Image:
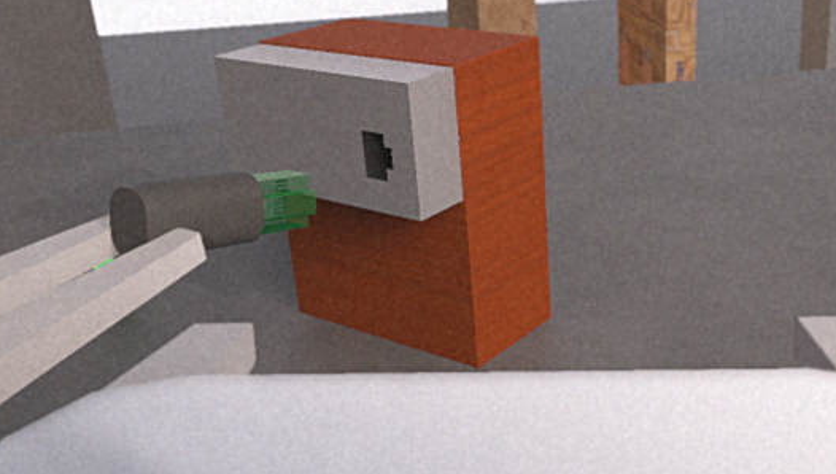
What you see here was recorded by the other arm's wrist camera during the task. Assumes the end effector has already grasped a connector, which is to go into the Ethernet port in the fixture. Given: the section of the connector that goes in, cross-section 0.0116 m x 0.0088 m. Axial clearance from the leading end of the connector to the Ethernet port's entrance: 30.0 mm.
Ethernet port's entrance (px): [374, 156]
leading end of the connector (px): [299, 198]
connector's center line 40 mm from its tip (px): [141, 221]
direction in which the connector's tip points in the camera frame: [0.57, -0.16, 0.81]
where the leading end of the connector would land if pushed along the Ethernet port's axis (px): [390, 159]
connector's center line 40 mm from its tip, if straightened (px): [146, 262]
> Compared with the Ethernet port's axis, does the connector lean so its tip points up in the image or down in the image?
down
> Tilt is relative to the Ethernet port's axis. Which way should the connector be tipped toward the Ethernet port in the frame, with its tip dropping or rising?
rising
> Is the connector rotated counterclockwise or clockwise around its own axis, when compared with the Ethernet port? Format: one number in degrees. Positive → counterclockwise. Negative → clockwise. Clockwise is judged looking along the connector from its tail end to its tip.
0
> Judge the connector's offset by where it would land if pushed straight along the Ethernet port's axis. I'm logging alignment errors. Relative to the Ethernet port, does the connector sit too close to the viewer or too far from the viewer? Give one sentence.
It sits too close to the viewer.
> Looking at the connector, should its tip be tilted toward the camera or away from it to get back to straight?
toward
